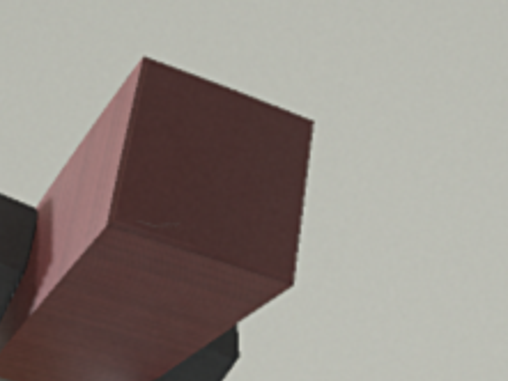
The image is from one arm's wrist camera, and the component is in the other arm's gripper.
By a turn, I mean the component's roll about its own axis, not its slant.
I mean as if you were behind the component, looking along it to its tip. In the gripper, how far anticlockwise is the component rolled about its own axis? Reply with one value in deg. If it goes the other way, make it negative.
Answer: -7
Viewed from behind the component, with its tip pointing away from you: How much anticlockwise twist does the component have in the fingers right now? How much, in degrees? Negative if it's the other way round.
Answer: -7
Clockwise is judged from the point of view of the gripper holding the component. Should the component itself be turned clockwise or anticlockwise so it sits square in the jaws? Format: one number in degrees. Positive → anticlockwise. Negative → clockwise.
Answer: 7
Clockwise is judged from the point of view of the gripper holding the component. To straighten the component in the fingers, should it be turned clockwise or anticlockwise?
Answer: Anticlockwise
